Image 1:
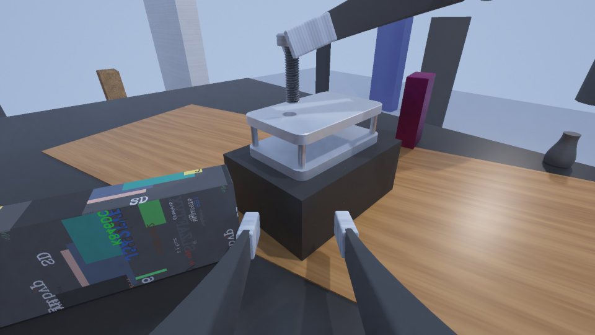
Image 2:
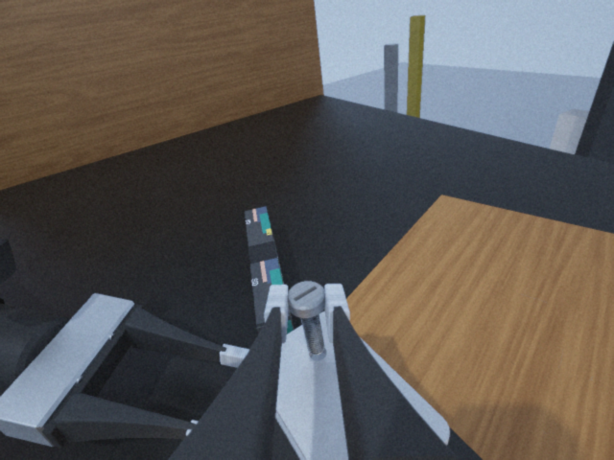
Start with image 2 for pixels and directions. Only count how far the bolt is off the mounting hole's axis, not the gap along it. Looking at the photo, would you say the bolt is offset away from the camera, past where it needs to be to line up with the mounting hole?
No
